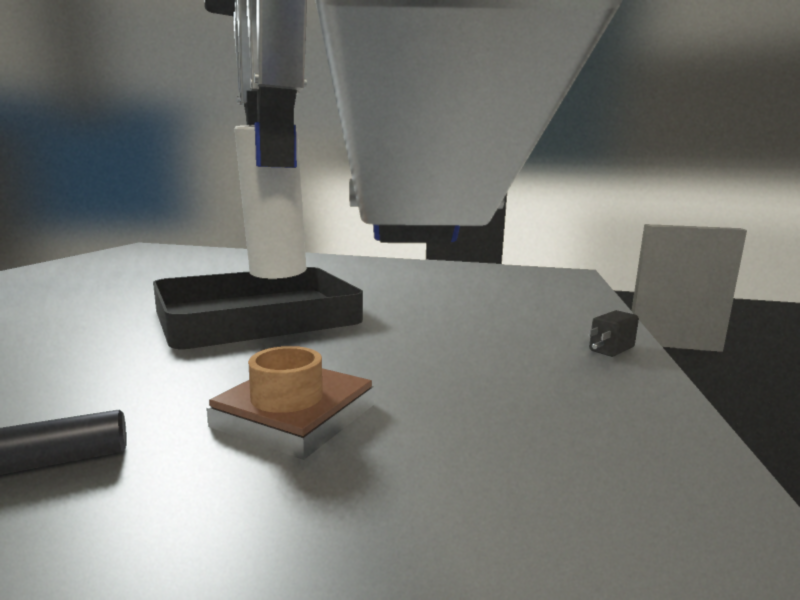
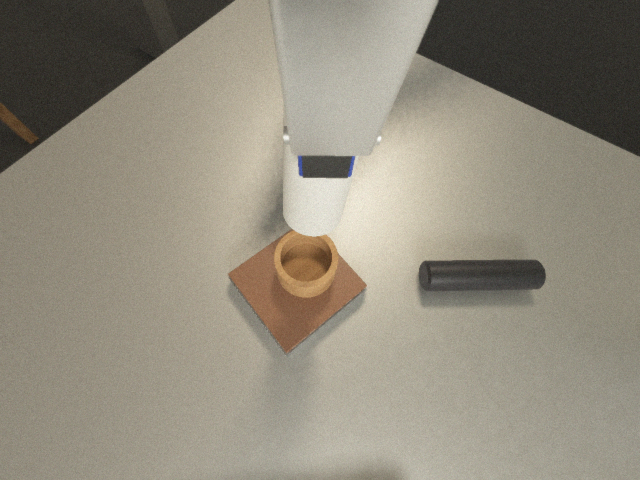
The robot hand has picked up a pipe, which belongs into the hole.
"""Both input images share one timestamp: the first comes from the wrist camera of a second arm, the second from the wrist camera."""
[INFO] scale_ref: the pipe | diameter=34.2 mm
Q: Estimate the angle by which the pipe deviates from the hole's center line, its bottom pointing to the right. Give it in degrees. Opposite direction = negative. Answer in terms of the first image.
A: 2
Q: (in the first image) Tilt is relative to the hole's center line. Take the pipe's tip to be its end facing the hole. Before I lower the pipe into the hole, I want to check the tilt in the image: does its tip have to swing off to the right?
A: No
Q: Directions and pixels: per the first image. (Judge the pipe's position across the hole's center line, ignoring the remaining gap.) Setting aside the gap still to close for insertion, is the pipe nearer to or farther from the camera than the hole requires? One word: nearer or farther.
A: nearer
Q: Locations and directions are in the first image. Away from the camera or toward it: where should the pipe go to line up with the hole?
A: Away from it
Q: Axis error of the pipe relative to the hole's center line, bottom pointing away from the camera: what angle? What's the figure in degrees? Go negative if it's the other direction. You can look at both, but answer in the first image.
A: 6
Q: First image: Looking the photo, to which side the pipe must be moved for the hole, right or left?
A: Right
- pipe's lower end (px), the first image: x=278, y=269
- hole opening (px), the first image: x=285, y=358
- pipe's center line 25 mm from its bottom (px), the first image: x=274, y=229
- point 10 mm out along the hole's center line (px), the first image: x=284, y=344
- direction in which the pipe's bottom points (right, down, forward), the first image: [-0.01, 0.93, 0.36]
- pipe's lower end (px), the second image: x=312, y=210
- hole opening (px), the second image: x=306, y=256
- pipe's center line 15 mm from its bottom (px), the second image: x=314, y=194
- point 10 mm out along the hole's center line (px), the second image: x=306, y=251
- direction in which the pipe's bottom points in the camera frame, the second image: [-0.09, 0.49, 0.87]
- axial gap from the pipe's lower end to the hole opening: 60.9 mm
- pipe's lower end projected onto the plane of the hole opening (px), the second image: x=310, y=250
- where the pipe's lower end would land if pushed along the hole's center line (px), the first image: x=281, y=361
